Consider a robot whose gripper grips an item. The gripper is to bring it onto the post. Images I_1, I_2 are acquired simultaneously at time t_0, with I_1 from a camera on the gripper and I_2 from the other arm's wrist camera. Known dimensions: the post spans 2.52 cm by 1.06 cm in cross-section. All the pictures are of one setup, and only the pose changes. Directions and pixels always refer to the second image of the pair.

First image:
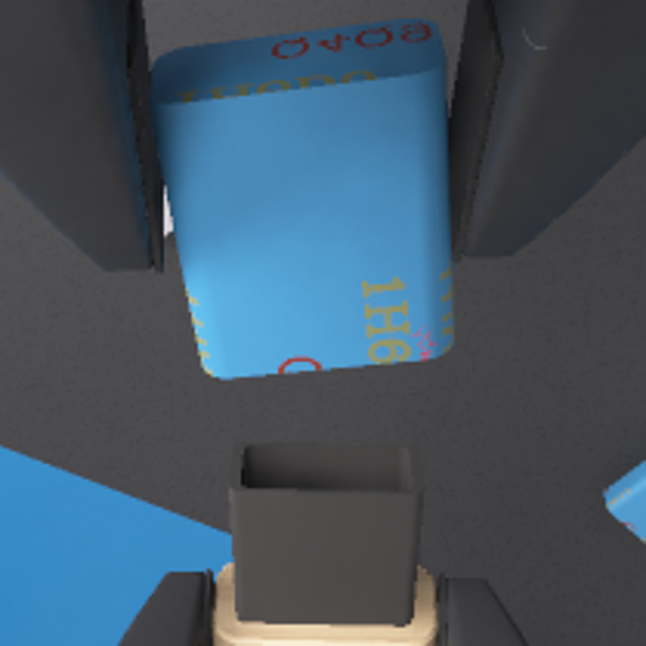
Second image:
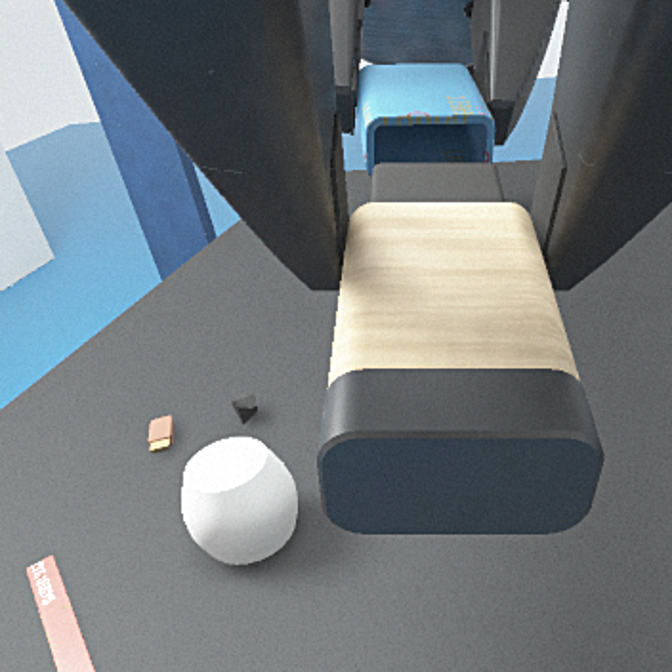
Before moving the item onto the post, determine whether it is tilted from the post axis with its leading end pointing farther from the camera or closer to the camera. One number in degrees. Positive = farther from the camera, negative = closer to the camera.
3

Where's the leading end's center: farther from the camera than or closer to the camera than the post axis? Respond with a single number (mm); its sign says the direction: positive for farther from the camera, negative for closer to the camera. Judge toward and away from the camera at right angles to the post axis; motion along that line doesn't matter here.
0

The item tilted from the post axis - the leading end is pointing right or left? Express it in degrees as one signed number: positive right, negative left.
6

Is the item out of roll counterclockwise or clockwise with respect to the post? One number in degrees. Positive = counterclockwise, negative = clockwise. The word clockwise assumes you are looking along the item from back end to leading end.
1

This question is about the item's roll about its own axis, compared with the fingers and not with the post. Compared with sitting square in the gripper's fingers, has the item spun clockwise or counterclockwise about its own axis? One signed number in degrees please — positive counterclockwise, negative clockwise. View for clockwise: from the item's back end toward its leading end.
-3
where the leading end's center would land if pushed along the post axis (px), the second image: (433,187)

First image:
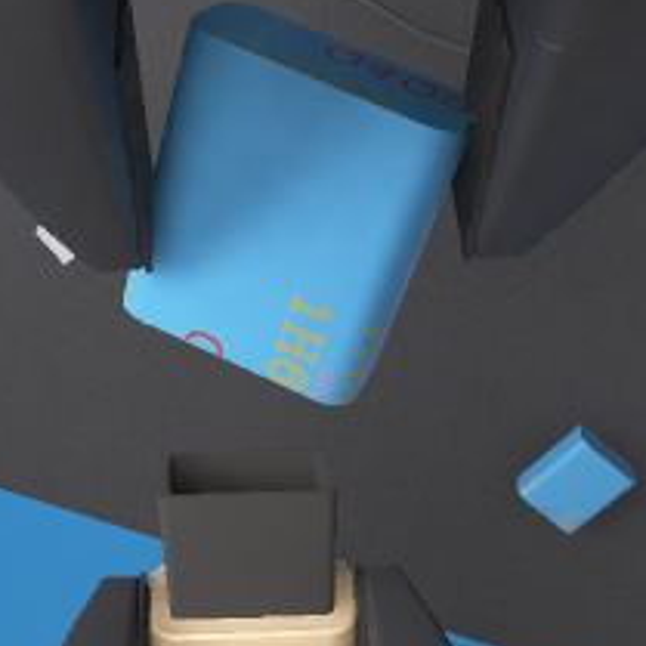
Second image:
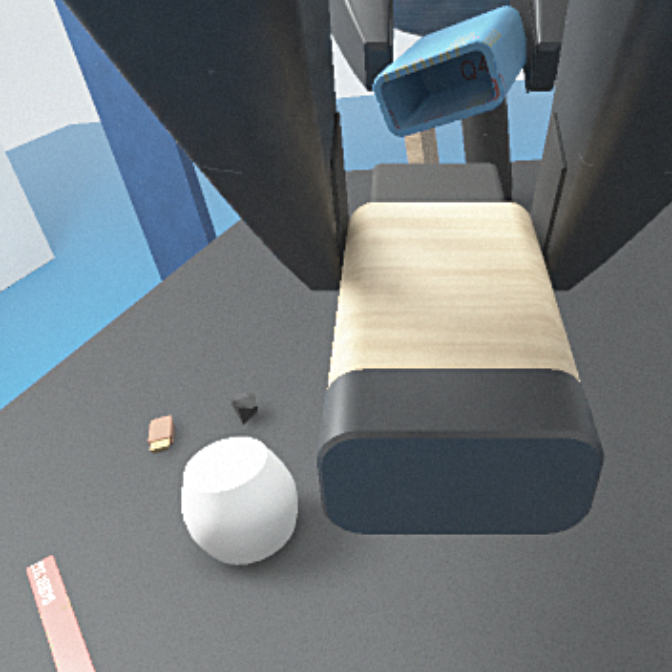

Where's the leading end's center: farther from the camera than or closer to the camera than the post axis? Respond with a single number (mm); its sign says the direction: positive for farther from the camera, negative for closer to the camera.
-10

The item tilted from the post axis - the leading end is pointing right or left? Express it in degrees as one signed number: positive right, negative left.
-17

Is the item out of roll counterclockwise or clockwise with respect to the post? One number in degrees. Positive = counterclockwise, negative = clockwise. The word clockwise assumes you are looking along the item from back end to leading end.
-22

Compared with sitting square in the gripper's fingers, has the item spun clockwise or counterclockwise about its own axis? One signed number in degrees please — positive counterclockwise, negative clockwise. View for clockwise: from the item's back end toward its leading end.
-22
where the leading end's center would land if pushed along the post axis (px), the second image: (441,139)
